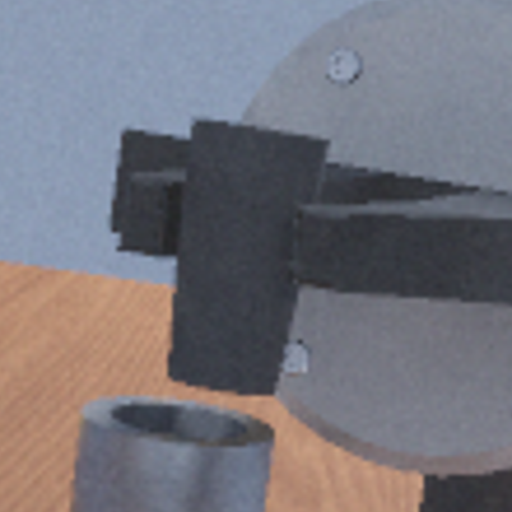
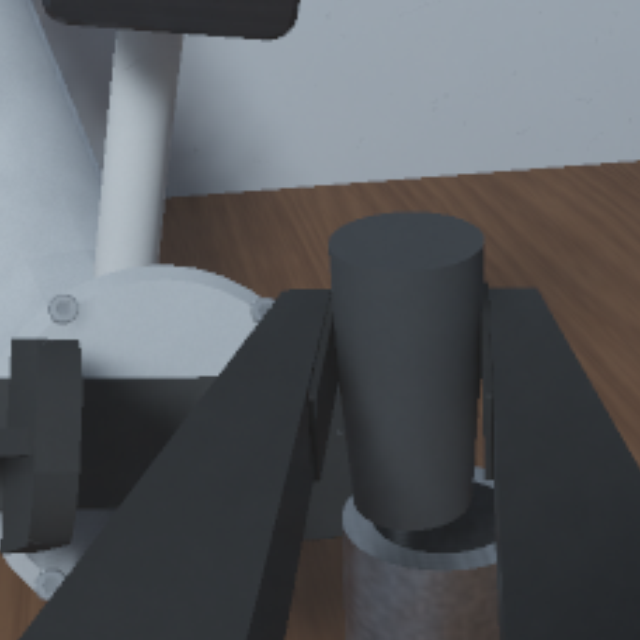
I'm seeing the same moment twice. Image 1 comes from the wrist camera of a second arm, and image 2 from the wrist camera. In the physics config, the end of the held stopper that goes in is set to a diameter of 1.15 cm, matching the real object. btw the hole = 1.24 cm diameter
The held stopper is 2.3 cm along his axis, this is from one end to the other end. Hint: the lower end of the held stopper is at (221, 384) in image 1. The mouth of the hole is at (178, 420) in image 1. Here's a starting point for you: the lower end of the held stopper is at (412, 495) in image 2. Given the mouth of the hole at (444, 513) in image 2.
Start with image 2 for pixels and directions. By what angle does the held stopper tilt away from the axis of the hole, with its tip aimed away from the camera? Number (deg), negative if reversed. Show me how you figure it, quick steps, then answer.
If it were straight, the held stopper would be seen about 61° from end-on
It's seen about 57° from end-on
Its tail end leans 61 - 57 = 4° nearer to the camera, so its tip points further from the camera
Answer: 4

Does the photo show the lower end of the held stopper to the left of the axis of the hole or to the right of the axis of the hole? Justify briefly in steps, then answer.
Tip at (412, 495), hole at (444, 513)
Gap along the axis ≈ 3.3 mm
Pushed straight in, it lands at (413, 532)
Its miss has a component of 30.9 px to the left
Scale that way ≈ 11.86 px/mm
Offset = 30.9 / 11.86 = 2.6 mm
Answer: Left

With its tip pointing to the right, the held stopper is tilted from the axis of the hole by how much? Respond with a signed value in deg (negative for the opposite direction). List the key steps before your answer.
Tip at (412, 495)
20 mm back along its center line: (407, 272)
If it were straight, that would be at (409, 266)
The difference has a component of 2.2 px to the left
At about 12.67 px/mm, that's 2.2 / 12.67 = 0.2 mm
Its tail end leans asin(0.2 / 20) = 1° that way, so its tip points to the right
Answer: 1

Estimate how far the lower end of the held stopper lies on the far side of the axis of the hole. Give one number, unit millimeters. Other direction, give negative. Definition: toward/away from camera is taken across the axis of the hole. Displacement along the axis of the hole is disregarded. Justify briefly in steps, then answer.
Image 2: tip at (412, 495), hole at (444, 513)
Image 1: tip at (221, 384), hole at (178, 420)
Let g be the gap along the axis, d the offset away from image 2's camera, and s the offset to the right in image 2
s ≈ -2.6 mm
In image 2 it looks 1.5 mm out along the axis: 0.87 g + 0.5 d + 0.01 s = 1.5
In image 1 it looks 3.7 mm out along the axis: 0.97 g - 0.21 d + 0.07 s = 3.7
Solving: g = 3.4 mm, d = -2.8 mm
Answer: -2.8

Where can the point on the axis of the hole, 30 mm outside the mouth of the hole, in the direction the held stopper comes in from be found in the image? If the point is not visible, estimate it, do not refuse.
(441, 175)

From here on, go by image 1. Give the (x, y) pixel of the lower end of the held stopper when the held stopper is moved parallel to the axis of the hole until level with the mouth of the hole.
(216, 420)
